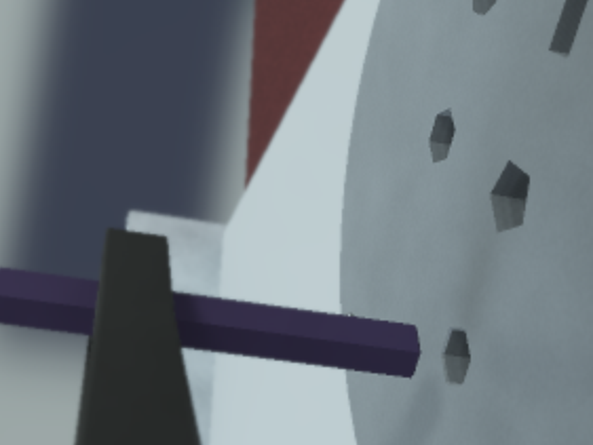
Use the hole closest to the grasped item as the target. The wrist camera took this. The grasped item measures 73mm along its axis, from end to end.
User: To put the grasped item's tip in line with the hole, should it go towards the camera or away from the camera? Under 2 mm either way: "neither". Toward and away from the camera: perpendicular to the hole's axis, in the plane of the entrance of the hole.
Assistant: neither
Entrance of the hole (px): (455, 356)
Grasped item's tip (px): (410, 350)
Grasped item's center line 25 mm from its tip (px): (273, 331)
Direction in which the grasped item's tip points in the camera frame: [0.98, 0.16, 0.10]
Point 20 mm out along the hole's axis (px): (347, 342)
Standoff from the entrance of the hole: 8.4 mm
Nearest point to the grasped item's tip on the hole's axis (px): (410, 350)
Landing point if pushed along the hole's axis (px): (455, 356)
